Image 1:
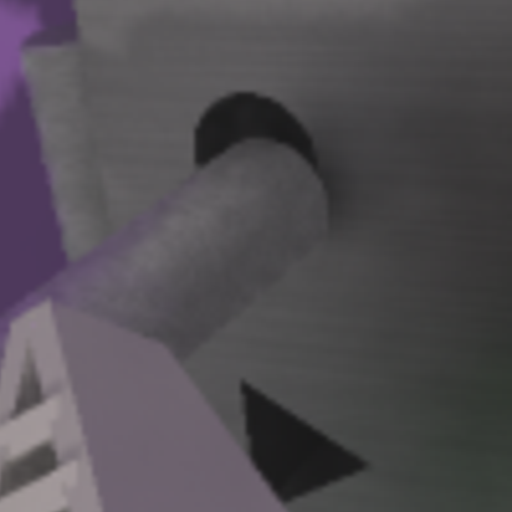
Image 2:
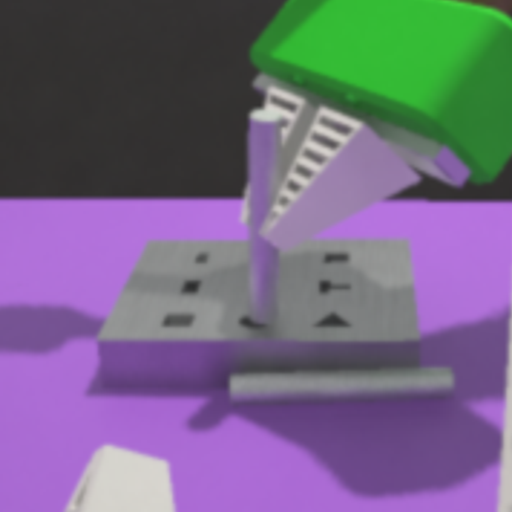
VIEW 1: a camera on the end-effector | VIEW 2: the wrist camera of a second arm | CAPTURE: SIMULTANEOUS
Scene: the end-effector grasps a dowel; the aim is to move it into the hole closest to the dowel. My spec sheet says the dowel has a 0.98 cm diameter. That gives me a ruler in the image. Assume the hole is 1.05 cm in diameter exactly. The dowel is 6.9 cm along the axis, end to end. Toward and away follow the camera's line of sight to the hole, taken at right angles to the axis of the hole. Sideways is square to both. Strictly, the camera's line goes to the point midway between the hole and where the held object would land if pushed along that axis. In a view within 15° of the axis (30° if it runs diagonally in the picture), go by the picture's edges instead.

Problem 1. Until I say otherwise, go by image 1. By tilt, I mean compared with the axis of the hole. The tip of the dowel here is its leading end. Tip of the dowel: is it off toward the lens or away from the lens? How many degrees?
Toward the lens, 6.0°

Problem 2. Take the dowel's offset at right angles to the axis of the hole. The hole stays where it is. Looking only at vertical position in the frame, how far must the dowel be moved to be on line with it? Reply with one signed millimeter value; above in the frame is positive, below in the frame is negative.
+3.1 mm

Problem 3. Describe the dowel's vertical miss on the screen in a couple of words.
Too far down

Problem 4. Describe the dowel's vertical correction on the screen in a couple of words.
Move it up
